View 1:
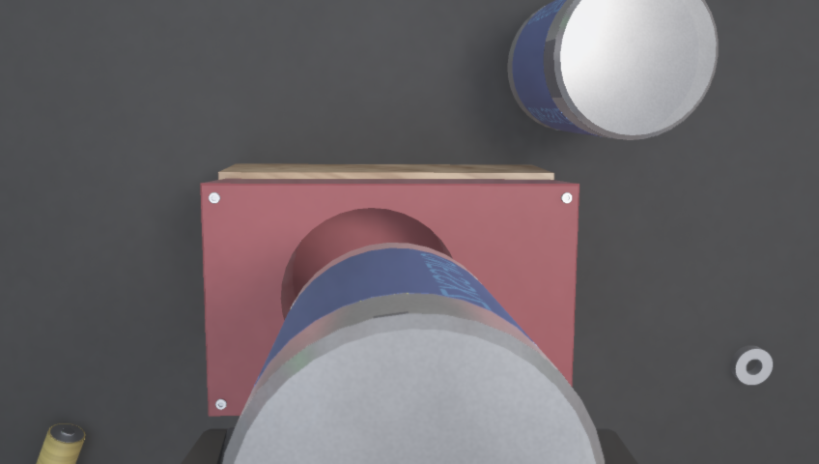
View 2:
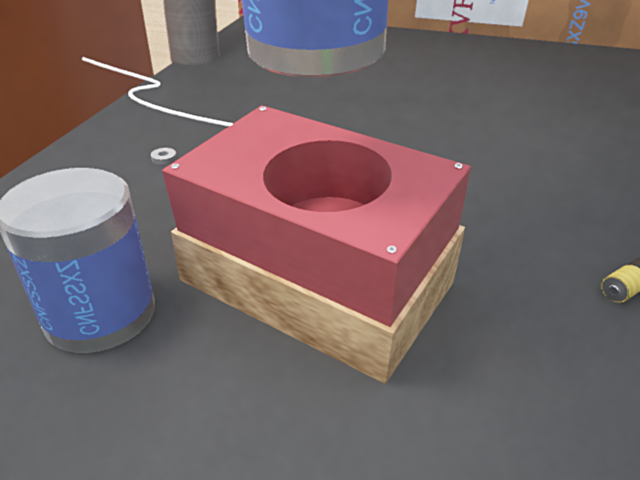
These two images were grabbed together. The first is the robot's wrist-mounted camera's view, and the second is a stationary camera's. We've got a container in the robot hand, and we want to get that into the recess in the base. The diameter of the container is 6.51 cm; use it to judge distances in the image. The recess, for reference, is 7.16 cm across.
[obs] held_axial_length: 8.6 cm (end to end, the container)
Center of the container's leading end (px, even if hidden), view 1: (393, 350)
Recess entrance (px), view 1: (371, 297)
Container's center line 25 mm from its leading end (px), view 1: (397, 380)
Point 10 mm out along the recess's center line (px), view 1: (372, 303)
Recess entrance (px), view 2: (327, 172)
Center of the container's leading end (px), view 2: (316, 50)
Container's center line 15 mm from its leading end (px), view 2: (315, 18)
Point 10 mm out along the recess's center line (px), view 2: (327, 157)
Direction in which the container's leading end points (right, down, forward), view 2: [0.02, 0.76, 0.65]
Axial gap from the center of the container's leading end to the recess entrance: 67 mm
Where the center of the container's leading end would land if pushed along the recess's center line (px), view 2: (319, 169)
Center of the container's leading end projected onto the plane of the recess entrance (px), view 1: (385, 299)

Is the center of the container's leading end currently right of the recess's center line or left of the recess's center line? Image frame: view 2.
Left

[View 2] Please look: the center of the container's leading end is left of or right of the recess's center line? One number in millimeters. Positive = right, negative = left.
-4

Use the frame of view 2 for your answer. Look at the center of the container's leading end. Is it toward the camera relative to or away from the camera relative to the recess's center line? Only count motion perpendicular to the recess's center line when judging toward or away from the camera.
Away

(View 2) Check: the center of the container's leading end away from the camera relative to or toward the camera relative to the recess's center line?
Away
